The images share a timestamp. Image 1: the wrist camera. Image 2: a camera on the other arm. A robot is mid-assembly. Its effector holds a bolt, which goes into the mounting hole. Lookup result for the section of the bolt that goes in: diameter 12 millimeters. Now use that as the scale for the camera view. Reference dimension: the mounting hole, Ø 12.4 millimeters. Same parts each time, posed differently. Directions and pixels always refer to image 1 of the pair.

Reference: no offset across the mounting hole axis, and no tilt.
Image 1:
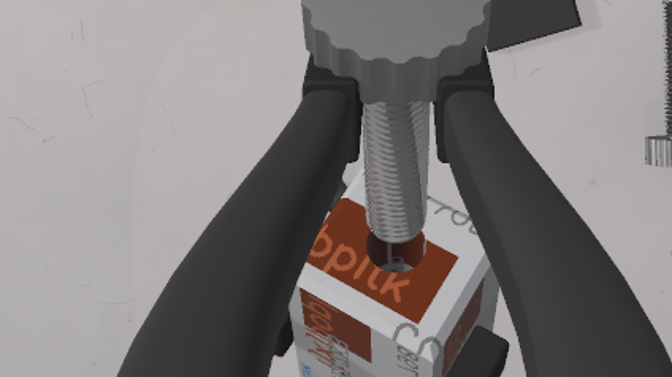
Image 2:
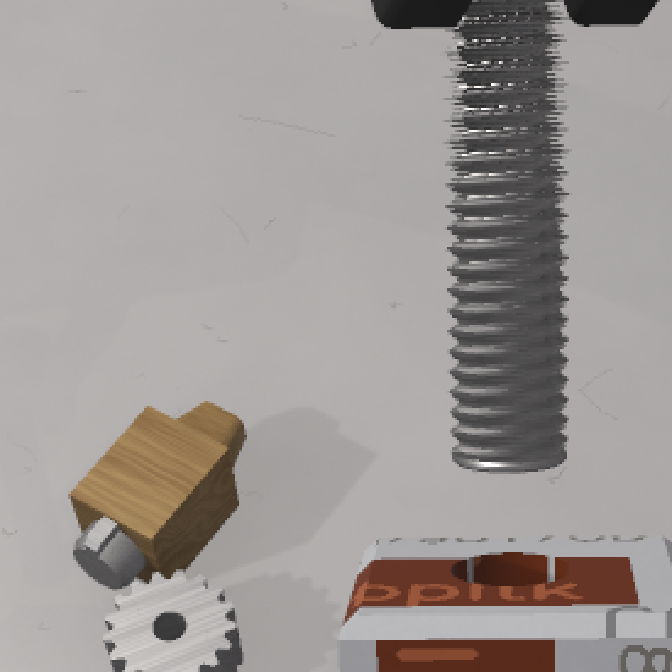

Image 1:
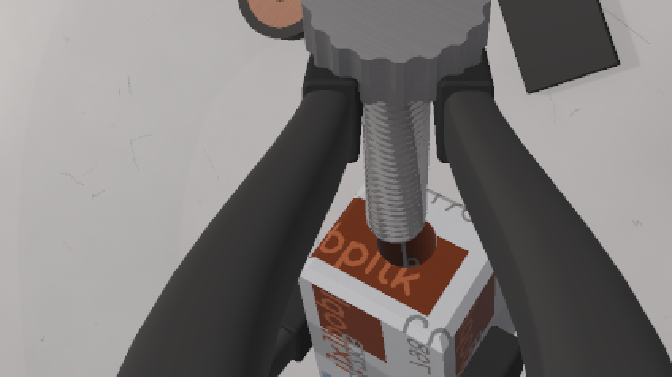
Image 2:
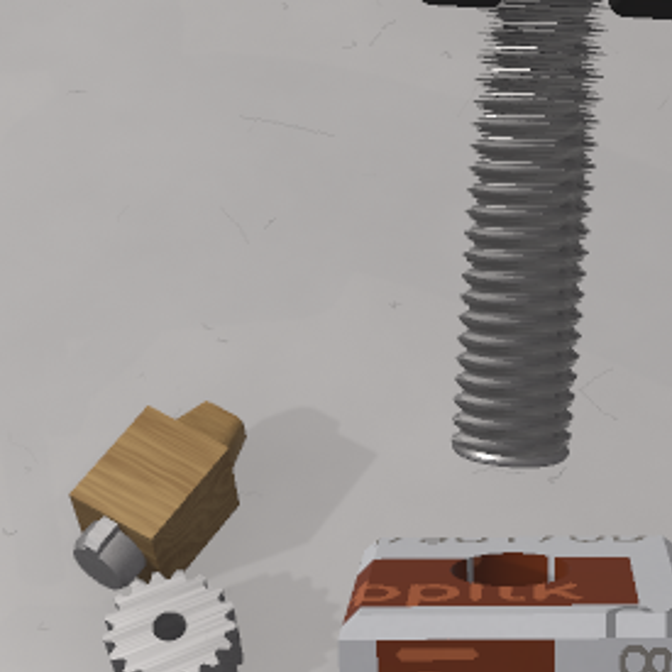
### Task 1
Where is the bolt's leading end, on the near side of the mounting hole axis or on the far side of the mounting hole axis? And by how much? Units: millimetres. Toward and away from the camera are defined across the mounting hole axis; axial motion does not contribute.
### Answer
near side, 2.4 mm
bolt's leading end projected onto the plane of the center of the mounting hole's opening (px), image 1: (399, 252)
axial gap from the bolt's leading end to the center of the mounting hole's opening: 12.7 mm

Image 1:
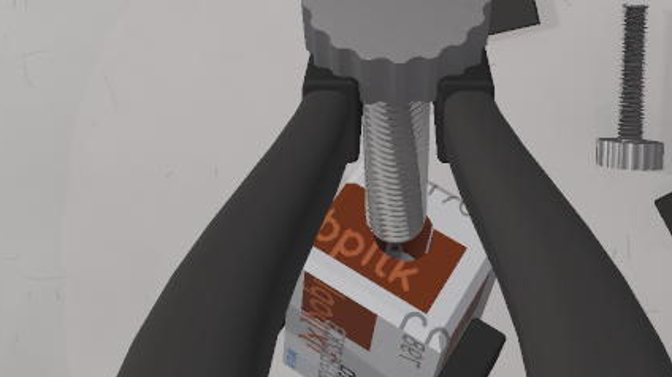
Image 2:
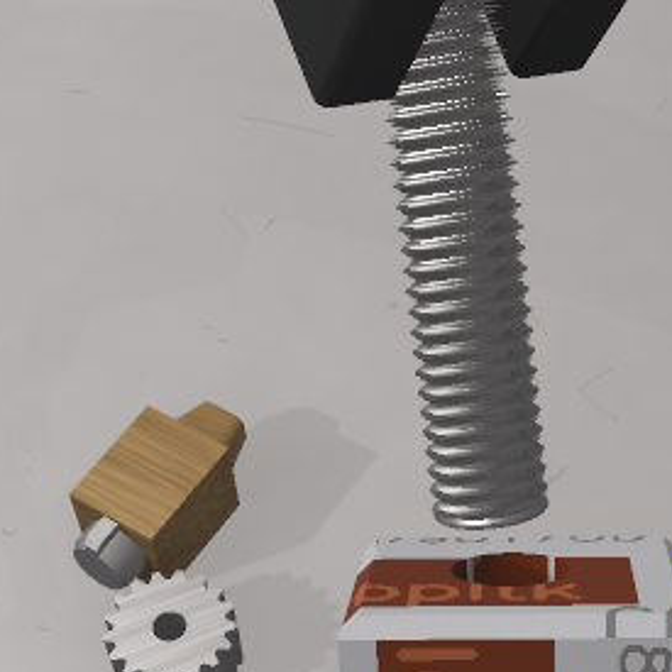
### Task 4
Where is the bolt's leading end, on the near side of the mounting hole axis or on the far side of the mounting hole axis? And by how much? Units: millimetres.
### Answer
near side, 0.6 mm
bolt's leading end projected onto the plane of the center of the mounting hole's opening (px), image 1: (393, 232)
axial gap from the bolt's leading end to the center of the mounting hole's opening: 6.2 mm
